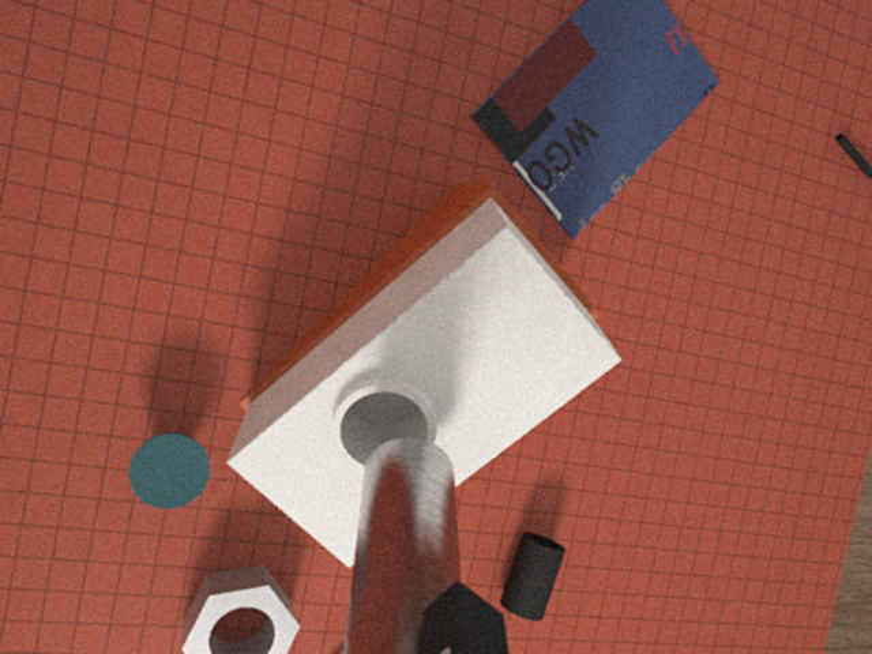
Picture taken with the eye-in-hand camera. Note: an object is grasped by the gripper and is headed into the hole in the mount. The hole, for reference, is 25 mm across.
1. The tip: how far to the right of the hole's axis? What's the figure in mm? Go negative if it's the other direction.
6.8

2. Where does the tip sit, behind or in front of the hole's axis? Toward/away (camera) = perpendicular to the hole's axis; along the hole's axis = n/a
behind

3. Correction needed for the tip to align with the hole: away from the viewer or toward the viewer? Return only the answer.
toward

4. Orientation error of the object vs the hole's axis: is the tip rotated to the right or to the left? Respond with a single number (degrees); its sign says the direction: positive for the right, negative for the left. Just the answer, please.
2
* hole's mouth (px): (384, 431)
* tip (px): (409, 475)
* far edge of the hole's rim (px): (384, 469)
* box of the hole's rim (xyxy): [339, 392, 428, 469]
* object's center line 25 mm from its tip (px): (407, 540)
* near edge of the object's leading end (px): (409, 437)
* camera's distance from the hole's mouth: 21.2 cm
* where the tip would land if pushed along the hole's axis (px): (408, 450)
